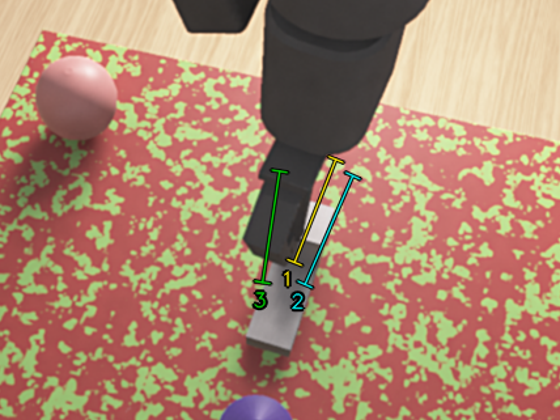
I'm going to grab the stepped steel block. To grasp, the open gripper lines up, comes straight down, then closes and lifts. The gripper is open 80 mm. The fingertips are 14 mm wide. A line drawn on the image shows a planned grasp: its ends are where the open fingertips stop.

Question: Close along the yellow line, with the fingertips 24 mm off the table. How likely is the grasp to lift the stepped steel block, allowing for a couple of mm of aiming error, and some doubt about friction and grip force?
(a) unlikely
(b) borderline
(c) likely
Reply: c
